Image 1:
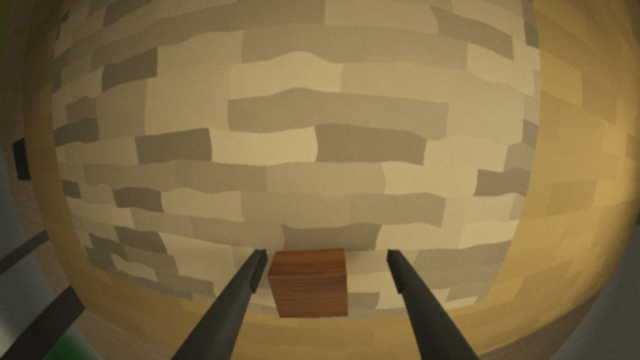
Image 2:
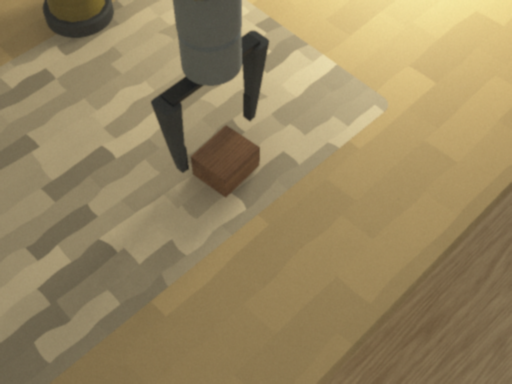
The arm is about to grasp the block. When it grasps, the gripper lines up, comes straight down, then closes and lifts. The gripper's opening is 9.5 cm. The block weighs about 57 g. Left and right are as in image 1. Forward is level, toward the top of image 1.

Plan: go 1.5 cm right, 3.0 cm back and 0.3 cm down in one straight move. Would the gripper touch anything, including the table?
Yes.
